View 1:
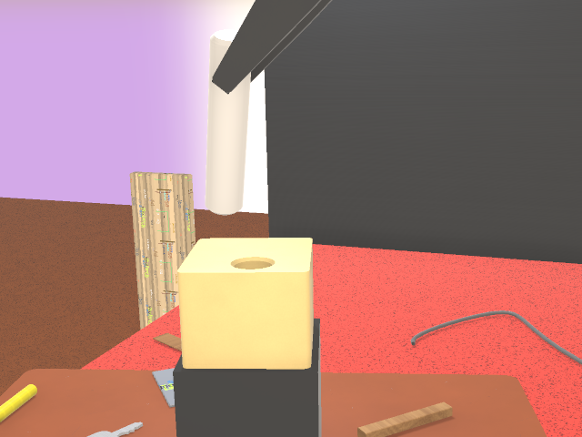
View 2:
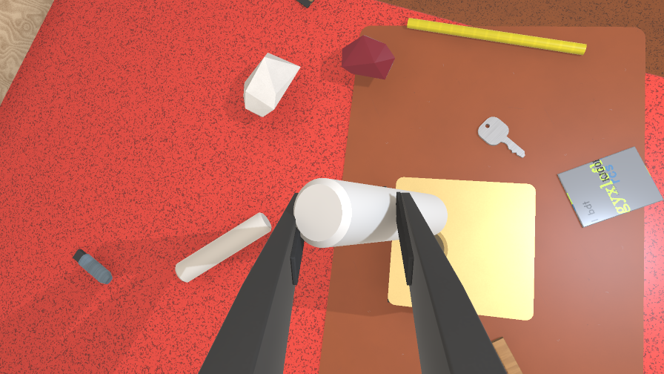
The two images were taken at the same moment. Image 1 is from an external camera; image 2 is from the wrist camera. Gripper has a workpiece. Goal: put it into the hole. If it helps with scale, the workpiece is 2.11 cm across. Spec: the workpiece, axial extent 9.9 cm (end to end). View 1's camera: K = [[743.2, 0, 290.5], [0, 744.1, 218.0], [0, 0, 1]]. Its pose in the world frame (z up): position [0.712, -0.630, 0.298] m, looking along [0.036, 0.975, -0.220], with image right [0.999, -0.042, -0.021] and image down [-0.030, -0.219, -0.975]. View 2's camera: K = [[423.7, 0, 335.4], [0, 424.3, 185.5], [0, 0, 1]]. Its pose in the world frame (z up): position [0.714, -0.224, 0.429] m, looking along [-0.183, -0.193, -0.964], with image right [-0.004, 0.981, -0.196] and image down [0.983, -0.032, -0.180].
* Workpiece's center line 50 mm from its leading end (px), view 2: (385, 214)
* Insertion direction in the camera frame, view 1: [0.02, 0.98, 0.22]
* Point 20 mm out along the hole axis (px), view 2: (424, 247)
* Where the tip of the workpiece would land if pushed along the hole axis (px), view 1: (226, 262)
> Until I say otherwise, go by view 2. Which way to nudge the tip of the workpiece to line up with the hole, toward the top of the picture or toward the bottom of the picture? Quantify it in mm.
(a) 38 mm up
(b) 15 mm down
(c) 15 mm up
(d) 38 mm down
b
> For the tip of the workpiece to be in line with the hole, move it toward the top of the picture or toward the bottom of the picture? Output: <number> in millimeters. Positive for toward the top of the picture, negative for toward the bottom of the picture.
-15
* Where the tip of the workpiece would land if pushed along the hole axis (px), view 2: (427, 221)
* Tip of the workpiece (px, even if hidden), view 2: (427, 215)
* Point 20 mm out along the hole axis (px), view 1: (251, 228)
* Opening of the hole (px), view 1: (252, 262)
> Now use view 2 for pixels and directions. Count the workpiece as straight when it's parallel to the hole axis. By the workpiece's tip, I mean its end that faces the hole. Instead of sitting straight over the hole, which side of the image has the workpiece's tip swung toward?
Right
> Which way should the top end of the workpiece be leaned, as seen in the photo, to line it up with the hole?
Right
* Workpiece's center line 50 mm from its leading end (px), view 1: (227, 126)
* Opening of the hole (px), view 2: (424, 248)
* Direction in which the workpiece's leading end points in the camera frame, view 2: [0.52, 0.07, 0.85]
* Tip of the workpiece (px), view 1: (223, 207)
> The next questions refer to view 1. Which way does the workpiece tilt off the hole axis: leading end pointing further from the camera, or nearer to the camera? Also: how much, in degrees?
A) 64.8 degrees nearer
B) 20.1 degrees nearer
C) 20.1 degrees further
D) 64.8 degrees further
C
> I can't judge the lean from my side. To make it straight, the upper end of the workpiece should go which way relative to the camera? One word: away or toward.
away
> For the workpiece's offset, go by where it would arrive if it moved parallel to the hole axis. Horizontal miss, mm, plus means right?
-15 mm
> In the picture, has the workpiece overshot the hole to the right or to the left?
It has overshot to the left.
